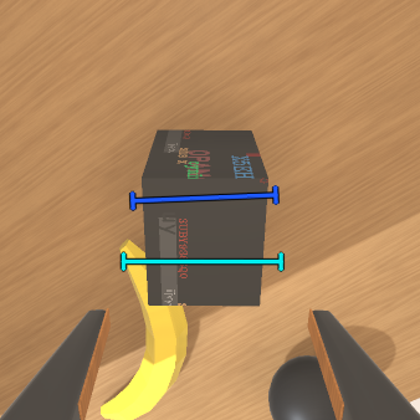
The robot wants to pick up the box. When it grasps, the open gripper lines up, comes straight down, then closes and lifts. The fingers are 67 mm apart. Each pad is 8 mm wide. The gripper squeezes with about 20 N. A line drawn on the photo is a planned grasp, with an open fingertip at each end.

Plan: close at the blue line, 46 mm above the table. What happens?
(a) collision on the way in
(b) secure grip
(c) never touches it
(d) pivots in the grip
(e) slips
b
